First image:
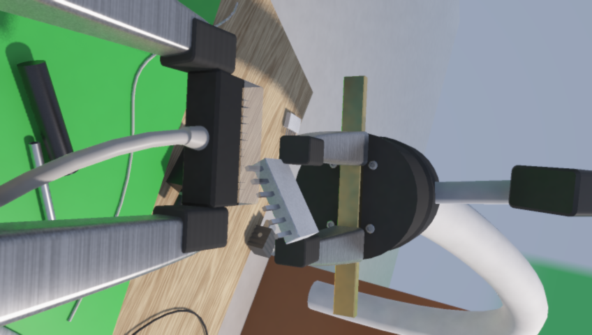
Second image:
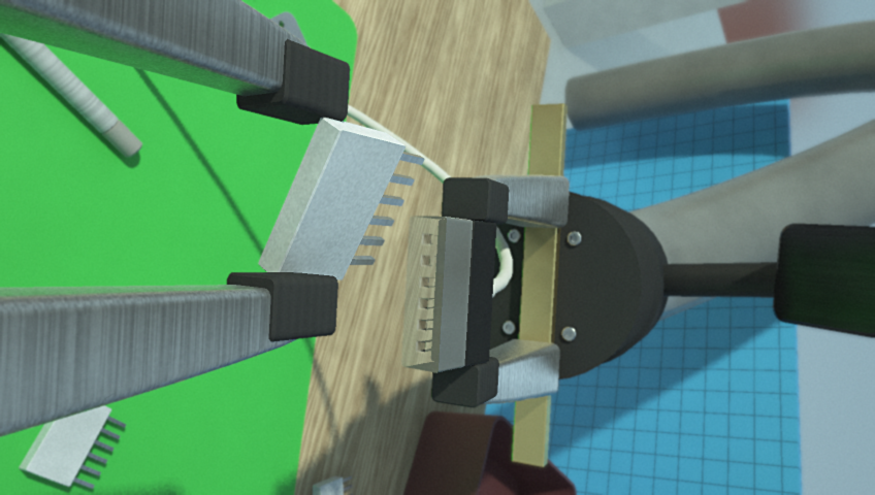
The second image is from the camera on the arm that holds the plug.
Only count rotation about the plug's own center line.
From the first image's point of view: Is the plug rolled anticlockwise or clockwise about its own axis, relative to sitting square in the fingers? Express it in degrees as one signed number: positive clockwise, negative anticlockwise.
-29
